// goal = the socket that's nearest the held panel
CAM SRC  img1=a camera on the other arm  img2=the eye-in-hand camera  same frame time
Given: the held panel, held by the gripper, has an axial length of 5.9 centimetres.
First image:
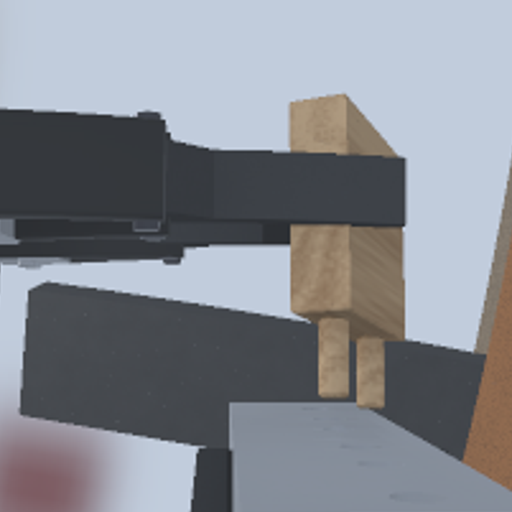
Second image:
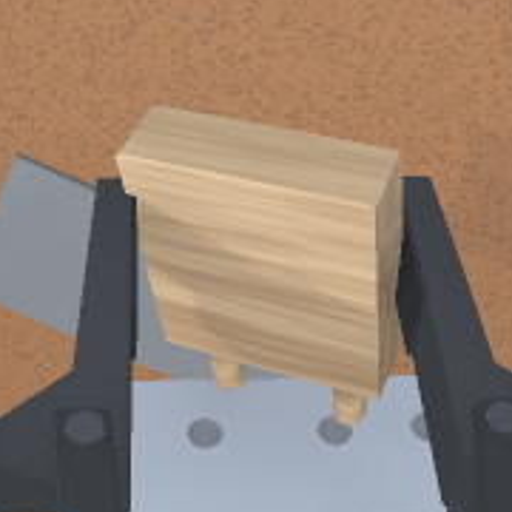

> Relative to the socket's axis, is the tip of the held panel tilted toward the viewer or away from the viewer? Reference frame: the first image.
toward
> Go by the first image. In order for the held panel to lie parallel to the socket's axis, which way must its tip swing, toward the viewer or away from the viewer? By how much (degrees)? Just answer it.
10° away
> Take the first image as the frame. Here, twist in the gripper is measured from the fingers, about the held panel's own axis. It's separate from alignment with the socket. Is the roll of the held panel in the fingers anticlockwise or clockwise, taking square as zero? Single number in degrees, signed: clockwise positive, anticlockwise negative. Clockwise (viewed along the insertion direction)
27
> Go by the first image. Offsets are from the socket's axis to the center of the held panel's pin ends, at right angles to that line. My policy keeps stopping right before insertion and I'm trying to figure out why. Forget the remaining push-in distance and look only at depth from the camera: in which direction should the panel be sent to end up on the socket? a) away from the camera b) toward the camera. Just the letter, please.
a
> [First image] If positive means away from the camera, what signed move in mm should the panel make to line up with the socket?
+2.9 mm
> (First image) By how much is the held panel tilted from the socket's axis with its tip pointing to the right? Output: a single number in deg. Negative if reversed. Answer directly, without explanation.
1
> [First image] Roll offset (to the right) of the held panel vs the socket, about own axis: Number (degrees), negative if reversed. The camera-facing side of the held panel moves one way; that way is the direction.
-27
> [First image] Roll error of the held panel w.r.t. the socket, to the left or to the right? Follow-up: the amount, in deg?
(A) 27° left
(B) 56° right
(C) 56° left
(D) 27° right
A
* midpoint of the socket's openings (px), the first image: (322, 413)
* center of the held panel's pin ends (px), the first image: (353, 403)
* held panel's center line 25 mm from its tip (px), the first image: (352, 283)
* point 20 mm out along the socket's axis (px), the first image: (323, 317)
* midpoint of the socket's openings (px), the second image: (270, 431)
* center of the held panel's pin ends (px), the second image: (289, 396)
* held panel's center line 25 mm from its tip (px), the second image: (277, 309)
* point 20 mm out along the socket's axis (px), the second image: (281, 366)
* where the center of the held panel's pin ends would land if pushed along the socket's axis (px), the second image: (288, 403)
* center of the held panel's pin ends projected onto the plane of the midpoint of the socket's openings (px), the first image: (353, 415)
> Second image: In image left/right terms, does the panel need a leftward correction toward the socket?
Yes
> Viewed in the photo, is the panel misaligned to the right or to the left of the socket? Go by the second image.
Right
